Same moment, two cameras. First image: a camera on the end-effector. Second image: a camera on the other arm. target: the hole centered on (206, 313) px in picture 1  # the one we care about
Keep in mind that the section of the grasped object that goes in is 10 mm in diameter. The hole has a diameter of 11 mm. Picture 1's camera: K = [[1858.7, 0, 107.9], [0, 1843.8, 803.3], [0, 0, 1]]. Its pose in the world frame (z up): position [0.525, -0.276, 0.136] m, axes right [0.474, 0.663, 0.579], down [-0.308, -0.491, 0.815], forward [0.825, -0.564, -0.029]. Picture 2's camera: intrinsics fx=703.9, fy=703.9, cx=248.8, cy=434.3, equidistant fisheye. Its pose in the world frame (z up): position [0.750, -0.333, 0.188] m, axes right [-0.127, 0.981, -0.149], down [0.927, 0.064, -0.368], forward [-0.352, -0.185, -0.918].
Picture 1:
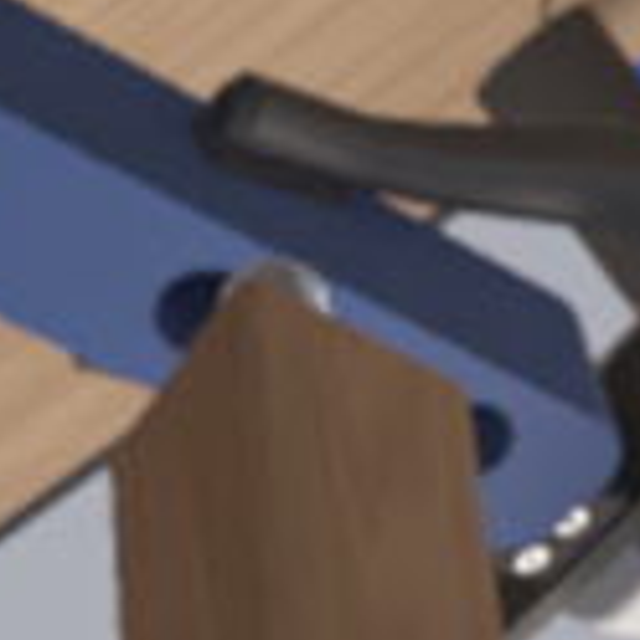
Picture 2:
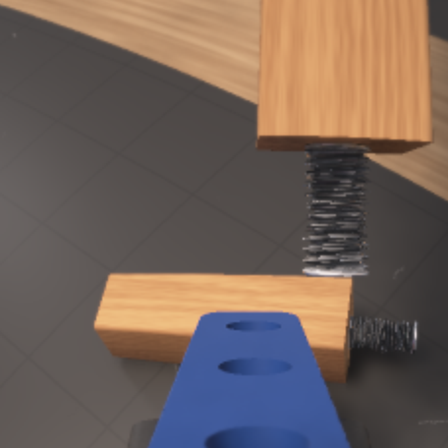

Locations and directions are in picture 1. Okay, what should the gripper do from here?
Move the grasped object 6 mm left and 10 mm farther from the camera. Then push it straight in.
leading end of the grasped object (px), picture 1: [271, 301]
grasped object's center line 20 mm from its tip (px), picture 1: [284, 434]
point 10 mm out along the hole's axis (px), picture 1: [211, 372]
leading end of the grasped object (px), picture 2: [335, 274]
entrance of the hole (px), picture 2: [254, 366]
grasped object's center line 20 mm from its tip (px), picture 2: [337, 139]
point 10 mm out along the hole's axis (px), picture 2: [255, 300]
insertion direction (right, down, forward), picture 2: [0.00, 0.94, 0.33]
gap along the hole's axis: 14 mm
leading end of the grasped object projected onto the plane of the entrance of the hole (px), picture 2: [333, 364]
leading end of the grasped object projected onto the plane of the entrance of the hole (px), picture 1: [261, 220]
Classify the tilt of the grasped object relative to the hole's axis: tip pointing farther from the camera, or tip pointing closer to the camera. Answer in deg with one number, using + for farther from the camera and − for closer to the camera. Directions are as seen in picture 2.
-1
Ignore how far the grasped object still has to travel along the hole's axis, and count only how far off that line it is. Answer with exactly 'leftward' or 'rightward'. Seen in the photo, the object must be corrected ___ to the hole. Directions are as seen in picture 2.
leftward
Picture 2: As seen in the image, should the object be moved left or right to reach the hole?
Left
